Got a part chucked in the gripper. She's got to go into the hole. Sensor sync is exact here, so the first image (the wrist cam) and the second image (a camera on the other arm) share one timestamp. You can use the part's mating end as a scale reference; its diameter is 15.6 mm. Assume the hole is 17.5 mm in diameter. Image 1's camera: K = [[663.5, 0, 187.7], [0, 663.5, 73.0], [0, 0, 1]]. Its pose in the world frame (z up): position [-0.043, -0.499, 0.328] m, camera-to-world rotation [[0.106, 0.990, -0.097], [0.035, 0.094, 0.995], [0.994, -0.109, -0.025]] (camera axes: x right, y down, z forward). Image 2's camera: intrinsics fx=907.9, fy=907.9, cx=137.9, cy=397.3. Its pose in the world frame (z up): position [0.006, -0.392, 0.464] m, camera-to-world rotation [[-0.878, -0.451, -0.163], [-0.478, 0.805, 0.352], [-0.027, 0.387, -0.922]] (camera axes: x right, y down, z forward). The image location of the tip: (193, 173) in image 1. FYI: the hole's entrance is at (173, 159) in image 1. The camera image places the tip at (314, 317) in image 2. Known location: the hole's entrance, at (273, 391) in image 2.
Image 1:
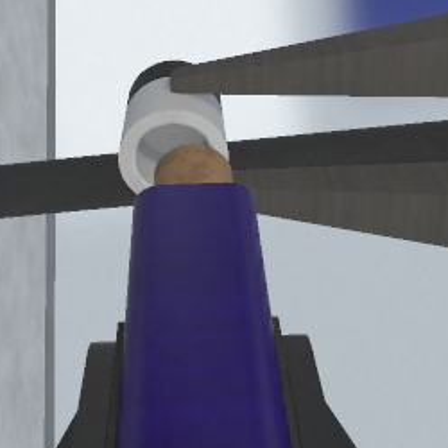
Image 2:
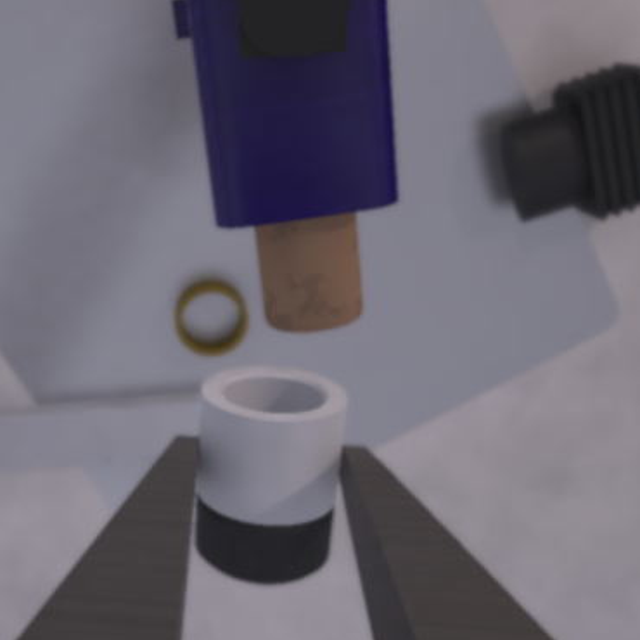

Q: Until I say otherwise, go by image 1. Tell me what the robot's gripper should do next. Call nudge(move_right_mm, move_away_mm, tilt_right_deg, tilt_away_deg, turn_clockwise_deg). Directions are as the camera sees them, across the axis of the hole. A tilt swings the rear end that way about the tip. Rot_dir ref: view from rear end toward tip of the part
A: nudge(-4.1, 5.3, 0, -10, 0)
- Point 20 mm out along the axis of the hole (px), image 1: (172, 210)
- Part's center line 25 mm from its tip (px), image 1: (196, 271)
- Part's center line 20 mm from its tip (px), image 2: (302, 193)
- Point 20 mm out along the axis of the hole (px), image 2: (283, 278)
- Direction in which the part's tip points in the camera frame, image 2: [0.16, 0.92, 0.36]
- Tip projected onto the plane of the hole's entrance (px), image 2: (305, 403)
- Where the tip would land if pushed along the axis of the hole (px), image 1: (191, 138)
